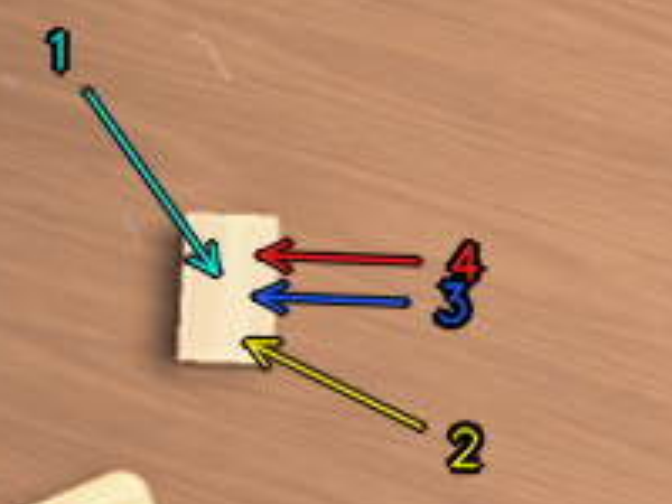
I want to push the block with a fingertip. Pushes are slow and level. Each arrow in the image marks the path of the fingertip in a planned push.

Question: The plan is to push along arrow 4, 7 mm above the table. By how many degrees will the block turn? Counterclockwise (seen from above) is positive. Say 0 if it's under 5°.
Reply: 34
